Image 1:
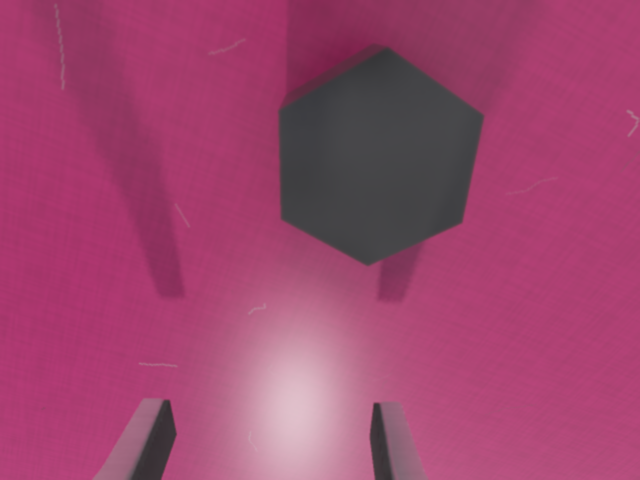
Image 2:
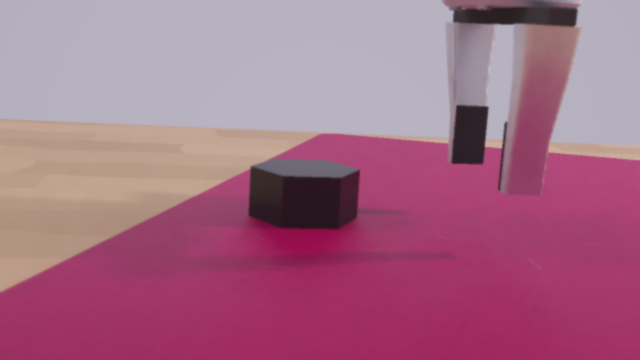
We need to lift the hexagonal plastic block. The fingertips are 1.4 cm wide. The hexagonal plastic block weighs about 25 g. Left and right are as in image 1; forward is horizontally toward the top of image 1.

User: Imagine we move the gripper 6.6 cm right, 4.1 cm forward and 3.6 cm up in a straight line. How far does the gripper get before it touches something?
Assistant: All the way
